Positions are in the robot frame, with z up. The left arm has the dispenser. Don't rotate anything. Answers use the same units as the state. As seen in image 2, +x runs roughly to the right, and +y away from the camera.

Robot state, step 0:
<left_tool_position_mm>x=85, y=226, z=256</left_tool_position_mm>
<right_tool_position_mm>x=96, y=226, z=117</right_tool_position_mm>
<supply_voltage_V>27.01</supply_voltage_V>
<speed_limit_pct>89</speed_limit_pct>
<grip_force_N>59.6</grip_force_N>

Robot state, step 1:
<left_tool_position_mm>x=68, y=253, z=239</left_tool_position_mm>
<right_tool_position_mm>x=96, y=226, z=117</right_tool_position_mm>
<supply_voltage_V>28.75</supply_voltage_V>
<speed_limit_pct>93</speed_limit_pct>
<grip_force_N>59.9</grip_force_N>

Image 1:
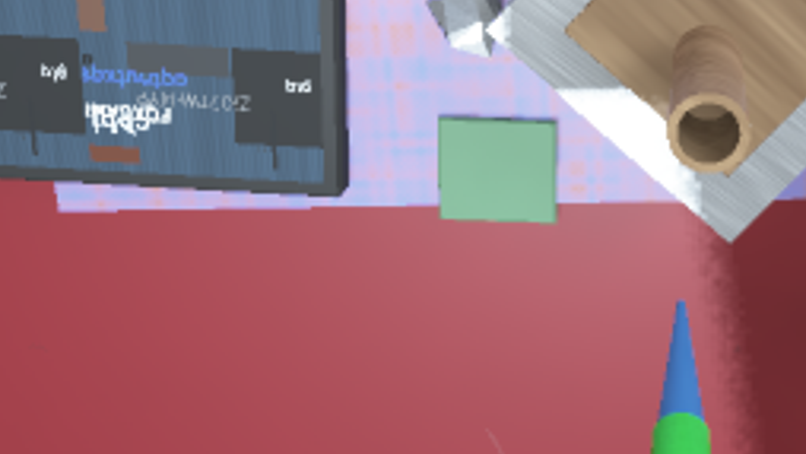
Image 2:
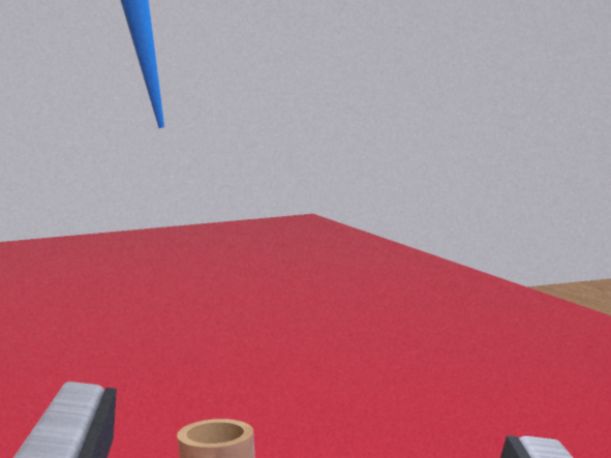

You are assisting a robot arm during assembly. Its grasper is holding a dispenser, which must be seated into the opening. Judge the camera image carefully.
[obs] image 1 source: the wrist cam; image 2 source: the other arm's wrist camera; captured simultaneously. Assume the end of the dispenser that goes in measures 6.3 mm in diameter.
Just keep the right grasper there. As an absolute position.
x=96, y=226, z=117
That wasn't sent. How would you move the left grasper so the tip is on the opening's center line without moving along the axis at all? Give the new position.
x=74, y=248, z=239
